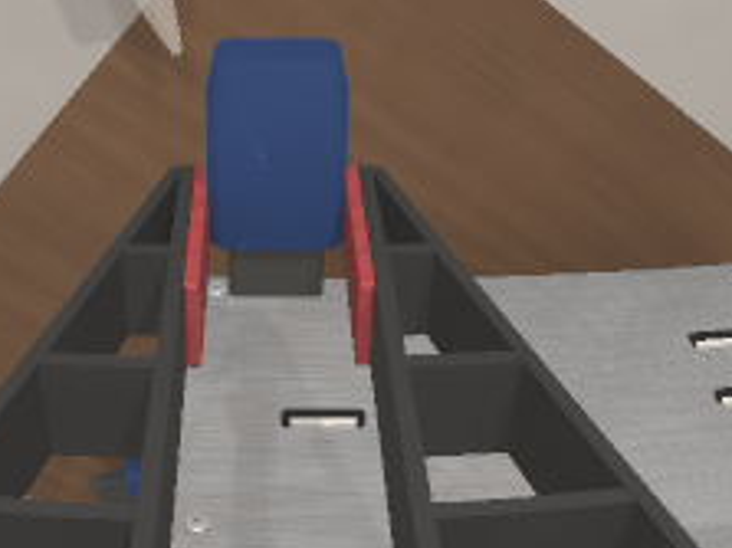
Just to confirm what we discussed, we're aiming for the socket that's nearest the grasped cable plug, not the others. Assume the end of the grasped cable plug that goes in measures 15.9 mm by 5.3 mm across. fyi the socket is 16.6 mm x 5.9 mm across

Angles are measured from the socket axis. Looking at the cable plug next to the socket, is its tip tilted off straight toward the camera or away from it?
Its tip is tilted off toward the camera.

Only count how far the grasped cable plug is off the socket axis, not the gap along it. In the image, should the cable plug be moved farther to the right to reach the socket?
Yes

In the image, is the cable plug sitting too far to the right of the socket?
No

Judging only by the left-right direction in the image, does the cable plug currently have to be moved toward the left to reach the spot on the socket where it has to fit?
No

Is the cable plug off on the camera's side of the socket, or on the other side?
the camera's side

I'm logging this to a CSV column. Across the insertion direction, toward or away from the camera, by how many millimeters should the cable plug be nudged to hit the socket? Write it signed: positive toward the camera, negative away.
-10.4
